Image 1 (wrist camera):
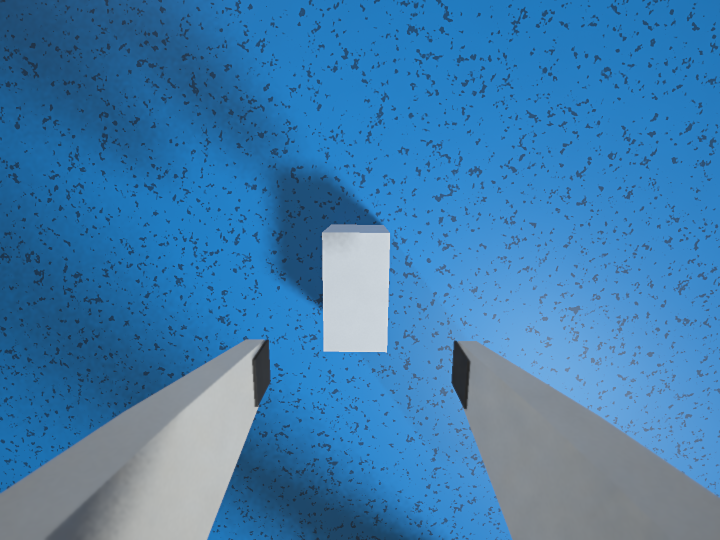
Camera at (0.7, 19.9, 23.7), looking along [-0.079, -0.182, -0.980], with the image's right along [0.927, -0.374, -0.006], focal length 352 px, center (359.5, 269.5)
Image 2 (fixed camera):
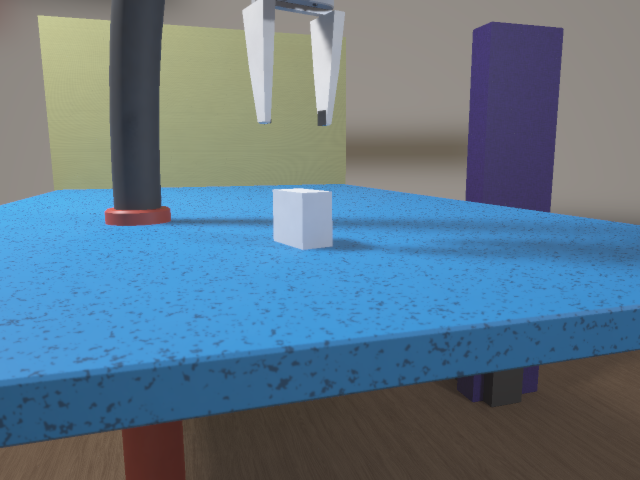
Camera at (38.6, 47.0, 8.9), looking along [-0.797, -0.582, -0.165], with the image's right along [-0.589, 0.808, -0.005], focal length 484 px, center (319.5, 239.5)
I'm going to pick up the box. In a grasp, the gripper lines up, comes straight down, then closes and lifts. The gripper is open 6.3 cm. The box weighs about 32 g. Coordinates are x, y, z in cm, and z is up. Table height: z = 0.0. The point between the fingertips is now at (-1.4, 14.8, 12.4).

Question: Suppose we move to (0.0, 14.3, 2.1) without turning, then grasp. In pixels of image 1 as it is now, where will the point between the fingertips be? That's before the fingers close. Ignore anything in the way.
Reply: (385, 286)

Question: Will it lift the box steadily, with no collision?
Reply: No.

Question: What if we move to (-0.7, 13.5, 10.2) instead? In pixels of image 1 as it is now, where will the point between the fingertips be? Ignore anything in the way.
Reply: (389, 358)

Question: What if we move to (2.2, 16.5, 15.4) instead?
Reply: (471, 306)

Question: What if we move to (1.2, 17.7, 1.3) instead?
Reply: (383, 228)

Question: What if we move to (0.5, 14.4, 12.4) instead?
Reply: (418, 351)

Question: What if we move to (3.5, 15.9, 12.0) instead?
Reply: (483, 278)

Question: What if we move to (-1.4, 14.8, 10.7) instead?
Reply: (361, 341)

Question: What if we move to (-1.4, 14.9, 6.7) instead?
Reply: (360, 307)
